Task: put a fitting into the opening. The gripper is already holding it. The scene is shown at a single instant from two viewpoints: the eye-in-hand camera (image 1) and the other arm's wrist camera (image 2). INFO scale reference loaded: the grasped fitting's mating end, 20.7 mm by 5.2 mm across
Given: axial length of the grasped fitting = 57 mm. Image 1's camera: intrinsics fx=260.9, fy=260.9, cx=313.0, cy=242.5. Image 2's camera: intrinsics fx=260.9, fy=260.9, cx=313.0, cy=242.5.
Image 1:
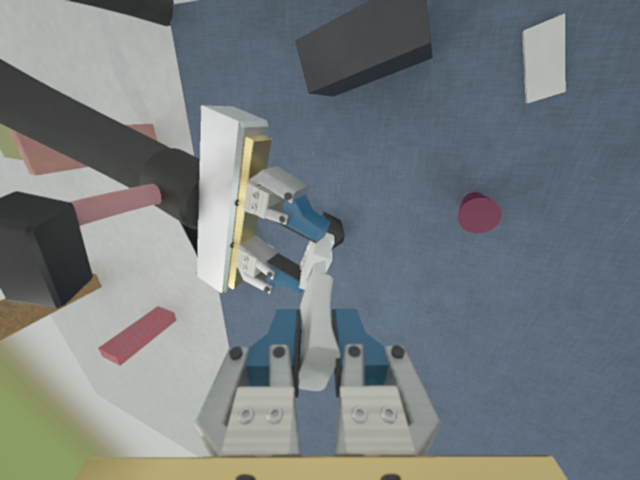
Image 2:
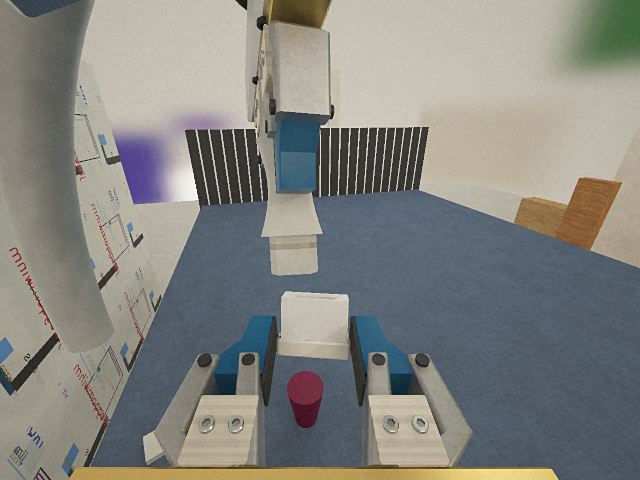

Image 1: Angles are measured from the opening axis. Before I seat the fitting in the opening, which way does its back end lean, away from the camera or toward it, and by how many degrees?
Toward the camera, by 5 degrees.
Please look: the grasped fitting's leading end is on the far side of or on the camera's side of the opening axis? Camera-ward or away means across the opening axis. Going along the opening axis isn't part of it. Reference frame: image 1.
camera's side
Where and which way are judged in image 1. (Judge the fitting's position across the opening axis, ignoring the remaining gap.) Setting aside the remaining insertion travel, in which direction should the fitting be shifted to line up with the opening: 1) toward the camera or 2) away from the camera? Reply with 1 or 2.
2
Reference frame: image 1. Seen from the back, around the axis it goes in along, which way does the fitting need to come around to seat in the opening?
Clockwise
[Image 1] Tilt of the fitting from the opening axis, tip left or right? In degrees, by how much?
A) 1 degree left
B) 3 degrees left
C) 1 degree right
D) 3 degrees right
B
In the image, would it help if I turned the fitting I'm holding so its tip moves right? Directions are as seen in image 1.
Yes
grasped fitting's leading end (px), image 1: (315, 273)
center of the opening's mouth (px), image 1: (315, 274)
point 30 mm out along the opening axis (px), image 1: (312, 314)
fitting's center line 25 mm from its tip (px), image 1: (316, 306)
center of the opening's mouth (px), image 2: (315, 296)
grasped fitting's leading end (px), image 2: (294, 273)
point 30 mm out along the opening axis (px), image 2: (318, 228)
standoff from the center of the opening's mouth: 9.9 mm
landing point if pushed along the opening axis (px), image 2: (293, 296)
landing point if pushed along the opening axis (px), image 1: (316, 262)
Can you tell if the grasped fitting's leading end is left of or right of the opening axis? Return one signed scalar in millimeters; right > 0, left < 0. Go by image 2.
-9.6
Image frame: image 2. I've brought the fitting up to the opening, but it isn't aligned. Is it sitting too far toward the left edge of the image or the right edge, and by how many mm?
The left edge, 9.6 mm
